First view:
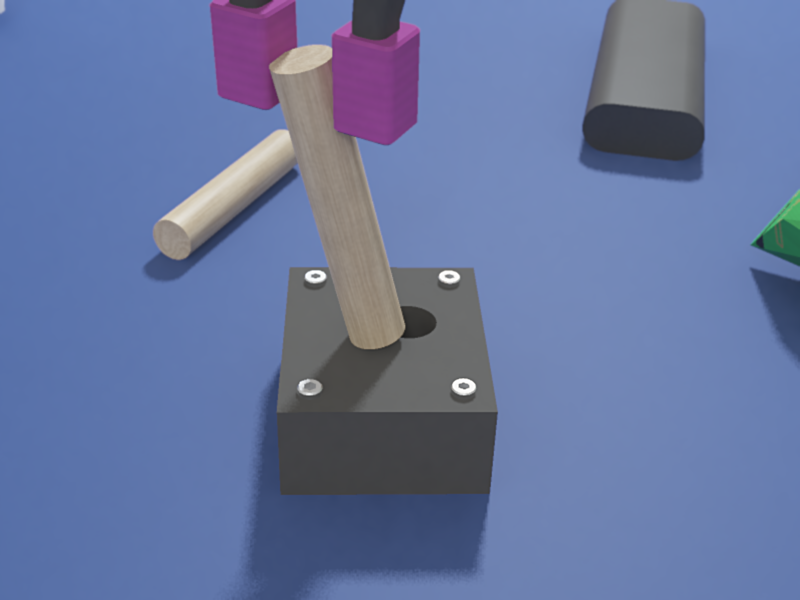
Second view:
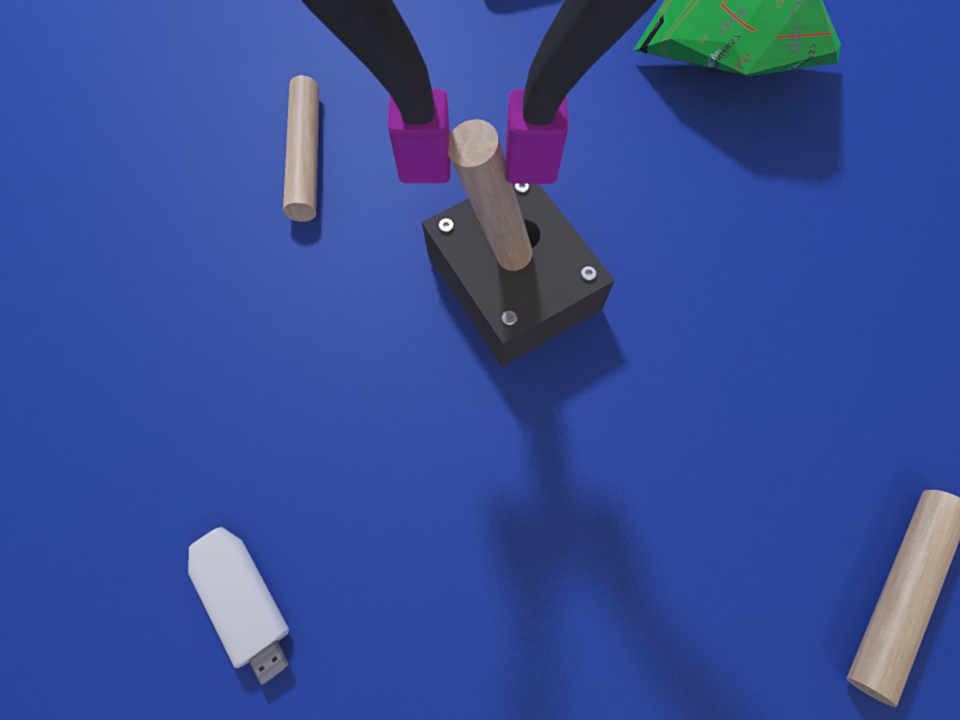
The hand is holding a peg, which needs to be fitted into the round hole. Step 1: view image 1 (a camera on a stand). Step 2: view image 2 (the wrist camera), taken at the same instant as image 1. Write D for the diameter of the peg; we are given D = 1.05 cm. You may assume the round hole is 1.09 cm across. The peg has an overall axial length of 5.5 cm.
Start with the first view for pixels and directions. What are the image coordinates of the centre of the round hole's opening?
[408, 321]
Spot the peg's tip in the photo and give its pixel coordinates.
[377, 331]
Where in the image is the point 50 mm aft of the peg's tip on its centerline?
[309, 87]
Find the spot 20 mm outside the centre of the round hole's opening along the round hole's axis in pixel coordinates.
[411, 231]
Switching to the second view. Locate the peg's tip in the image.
[514, 253]
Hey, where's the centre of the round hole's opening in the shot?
[522, 234]
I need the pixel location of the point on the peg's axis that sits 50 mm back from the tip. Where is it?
[477, 157]
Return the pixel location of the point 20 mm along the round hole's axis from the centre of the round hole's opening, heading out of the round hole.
[526, 192]
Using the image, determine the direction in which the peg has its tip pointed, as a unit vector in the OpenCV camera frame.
[0.21, 0.22, 0.95]
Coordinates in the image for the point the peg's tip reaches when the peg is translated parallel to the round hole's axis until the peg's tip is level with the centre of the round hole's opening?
[514, 256]
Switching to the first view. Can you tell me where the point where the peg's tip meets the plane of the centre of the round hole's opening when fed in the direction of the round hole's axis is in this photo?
[377, 337]
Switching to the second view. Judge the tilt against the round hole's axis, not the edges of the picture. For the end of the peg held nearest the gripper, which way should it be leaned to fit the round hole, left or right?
right
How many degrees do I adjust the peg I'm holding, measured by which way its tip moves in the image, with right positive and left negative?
-10.5°
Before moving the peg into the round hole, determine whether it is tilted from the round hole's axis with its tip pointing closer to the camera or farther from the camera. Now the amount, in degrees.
farther, 8.7 deg
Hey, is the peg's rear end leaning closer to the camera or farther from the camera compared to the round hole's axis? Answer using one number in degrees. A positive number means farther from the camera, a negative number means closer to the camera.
-8.7
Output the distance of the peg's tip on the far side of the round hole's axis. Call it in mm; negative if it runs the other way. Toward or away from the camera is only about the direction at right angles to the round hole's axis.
-7.6
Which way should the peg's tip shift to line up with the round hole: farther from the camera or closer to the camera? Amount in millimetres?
farther, 7.6 mm
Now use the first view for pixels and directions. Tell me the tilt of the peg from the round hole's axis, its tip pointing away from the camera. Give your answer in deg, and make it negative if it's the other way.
1.2
